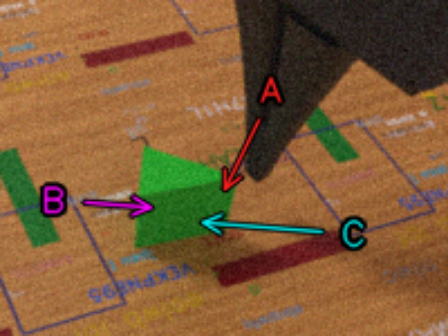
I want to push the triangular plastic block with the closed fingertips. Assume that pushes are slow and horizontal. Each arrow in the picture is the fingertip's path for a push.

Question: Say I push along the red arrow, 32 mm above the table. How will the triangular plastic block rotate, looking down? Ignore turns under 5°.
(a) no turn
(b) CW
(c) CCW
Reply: b
